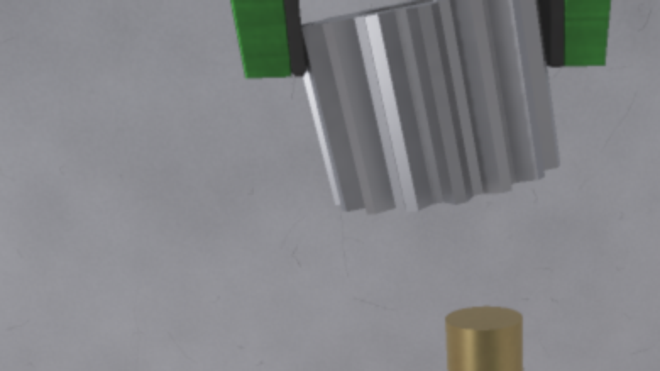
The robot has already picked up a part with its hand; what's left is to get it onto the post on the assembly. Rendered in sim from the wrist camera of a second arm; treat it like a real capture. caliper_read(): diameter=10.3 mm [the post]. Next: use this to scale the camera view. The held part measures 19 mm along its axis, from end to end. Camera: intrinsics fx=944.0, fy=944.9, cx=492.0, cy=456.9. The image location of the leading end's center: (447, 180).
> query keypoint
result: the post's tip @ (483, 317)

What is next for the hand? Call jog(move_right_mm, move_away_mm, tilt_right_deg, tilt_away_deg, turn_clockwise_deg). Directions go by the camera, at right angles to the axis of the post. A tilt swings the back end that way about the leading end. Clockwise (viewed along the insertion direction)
jog(4.0, 3.1, 9, 2, 0)
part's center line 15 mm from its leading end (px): (422, 46)
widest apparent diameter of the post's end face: 78 px
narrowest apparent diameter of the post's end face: 24 px
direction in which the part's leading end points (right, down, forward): [0.17, 0.87, 0.46]
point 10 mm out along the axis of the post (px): (482, 241)
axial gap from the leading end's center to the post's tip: 18.2 mm
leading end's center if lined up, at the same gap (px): (480, 175)
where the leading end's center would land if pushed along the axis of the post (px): (453, 325)
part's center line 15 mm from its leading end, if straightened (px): (442, 43)
